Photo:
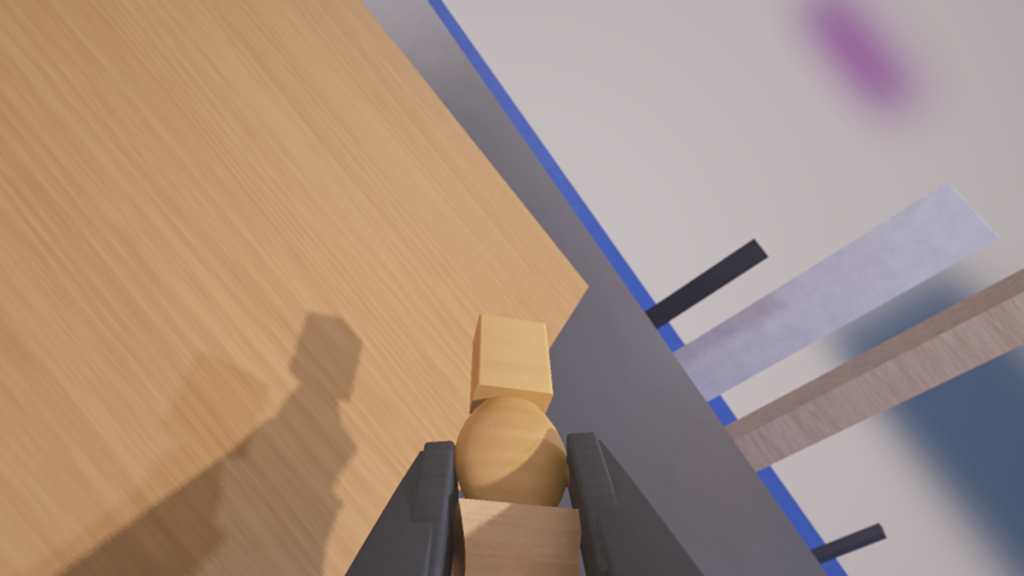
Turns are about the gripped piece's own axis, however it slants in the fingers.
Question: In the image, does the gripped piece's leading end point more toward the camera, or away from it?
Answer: away
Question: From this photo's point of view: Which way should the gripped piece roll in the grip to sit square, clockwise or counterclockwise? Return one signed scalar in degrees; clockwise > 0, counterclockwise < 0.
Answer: -14
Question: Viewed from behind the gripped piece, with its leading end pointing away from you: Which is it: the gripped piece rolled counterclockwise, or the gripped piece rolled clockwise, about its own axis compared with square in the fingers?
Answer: clockwise
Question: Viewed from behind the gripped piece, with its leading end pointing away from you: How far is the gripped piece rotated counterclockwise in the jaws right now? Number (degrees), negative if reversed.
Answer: -14
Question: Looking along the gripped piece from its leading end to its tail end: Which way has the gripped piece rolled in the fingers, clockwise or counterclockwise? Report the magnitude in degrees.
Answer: 14 deg counterclockwise
